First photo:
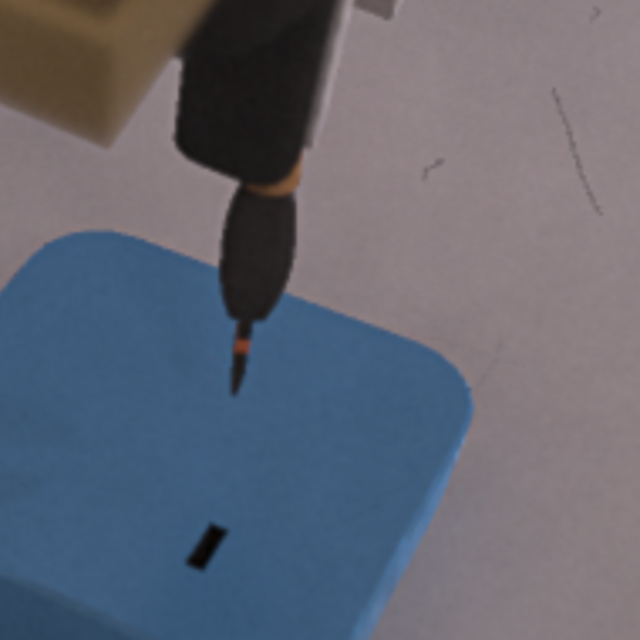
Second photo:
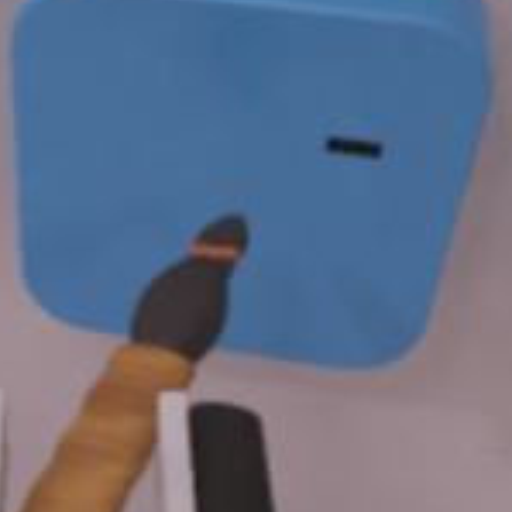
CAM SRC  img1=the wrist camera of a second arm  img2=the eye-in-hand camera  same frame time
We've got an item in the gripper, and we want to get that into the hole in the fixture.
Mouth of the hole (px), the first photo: (206, 547)
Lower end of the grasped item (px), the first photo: (234, 390)
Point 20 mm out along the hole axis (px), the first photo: (233, 404)
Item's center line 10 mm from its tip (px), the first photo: (249, 295)
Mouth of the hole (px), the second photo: (354, 147)
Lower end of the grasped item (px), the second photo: (236, 216)
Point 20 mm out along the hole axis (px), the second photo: (346, 272)
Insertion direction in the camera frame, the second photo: [0.19, -0.67, 0.72]
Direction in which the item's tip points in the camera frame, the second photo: [0.44, -0.68, 0.59]
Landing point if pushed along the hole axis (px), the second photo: (245, 160)
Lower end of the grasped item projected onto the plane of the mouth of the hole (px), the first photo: (221, 457)
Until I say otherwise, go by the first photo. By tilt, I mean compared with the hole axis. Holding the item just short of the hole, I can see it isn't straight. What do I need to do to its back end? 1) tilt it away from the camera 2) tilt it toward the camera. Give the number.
2
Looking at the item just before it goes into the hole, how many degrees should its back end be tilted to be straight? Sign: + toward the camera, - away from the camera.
+16°
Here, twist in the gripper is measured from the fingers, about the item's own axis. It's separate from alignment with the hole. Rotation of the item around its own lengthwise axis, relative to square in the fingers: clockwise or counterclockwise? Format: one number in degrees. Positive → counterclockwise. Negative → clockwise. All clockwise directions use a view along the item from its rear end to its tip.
23
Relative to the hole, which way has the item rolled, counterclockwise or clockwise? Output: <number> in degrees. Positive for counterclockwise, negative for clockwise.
21
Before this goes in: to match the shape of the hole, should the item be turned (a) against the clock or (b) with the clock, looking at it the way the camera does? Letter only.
b
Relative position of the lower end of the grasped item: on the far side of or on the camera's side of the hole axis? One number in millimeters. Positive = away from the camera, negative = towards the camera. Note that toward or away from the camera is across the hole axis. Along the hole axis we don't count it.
12.3
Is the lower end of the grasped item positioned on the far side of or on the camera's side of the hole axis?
Far side
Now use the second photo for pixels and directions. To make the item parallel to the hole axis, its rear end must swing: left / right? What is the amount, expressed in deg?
15° right
